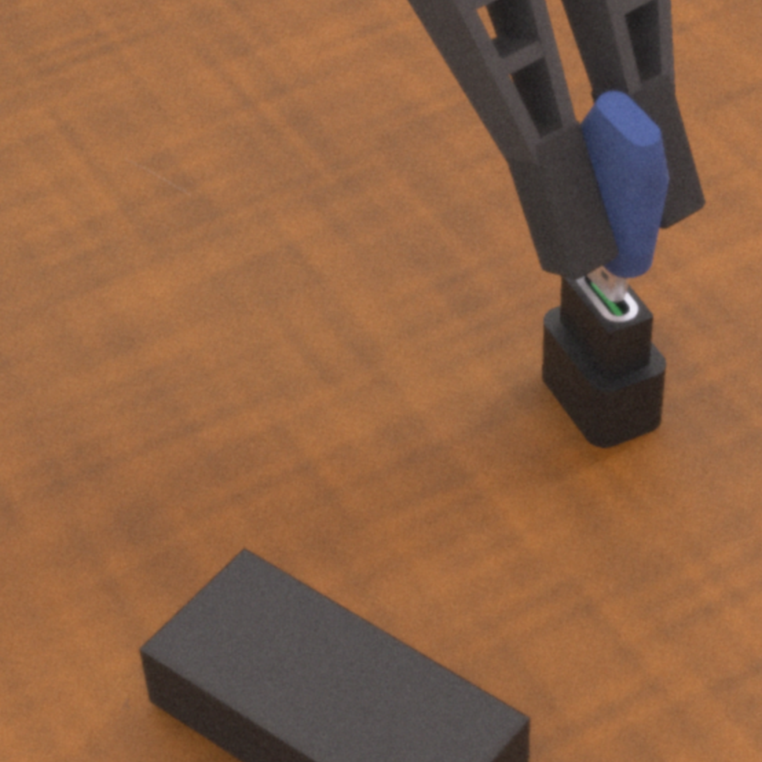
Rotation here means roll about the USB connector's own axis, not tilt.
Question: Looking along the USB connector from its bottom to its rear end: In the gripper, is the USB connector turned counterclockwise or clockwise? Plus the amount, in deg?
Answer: 3 degrees counterclockwise
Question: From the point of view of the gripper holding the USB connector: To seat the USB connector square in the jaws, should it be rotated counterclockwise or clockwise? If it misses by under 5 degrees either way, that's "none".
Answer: none
